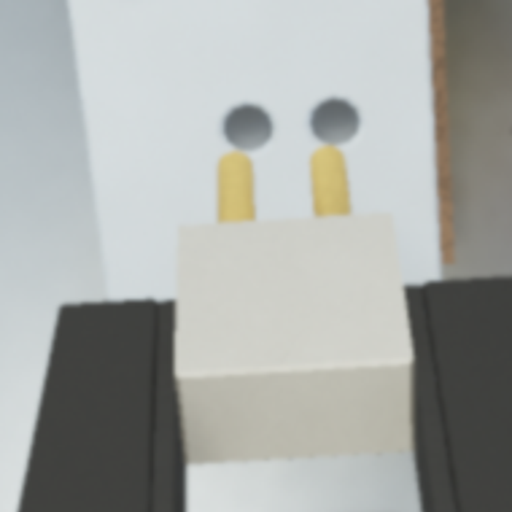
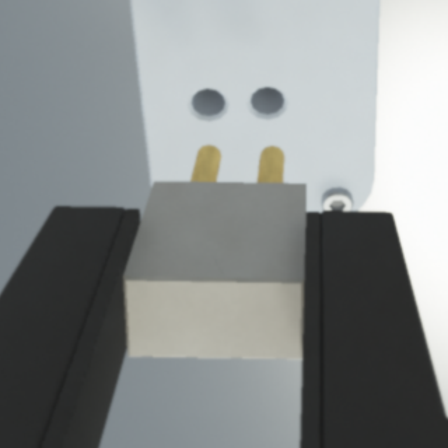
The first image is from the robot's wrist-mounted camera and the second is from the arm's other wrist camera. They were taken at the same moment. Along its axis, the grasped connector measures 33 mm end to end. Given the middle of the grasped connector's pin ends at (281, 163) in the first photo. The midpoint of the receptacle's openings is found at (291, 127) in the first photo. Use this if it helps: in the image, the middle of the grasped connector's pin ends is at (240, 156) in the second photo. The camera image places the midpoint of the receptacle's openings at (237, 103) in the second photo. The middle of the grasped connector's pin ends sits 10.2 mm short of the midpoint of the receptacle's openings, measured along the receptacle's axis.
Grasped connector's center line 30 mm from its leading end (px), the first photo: (295, 389)
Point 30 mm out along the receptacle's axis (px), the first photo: (285, 271)
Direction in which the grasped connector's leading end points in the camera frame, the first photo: [-0.02, -0.58, 0.81]
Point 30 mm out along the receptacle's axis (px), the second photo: (229, 266)
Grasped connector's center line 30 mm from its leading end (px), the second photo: (217, 301)
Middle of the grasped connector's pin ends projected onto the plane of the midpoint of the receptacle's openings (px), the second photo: (242, 108)
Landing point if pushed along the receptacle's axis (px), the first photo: (283, 120)

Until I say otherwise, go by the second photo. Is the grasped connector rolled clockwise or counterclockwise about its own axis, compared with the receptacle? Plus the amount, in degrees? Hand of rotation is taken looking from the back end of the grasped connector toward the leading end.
Clockwise, 2°

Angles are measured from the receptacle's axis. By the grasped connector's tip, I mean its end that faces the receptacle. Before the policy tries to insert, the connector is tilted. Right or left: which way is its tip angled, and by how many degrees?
Right, 3 degrees

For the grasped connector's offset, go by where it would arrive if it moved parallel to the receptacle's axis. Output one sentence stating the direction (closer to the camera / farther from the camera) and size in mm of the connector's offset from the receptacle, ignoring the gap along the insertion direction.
The connector is 0.7 mm farther from the camera.

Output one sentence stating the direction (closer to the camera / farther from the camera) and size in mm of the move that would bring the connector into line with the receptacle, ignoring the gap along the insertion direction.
Move it 0.7 mm closer to the camera.

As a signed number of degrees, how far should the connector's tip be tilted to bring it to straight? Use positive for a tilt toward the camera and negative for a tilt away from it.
+11°

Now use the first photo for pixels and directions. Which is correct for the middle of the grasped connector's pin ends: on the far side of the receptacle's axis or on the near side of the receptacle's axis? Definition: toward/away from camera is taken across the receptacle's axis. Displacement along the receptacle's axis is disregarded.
Near side

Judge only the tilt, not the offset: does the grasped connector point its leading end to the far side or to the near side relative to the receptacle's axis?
Near side
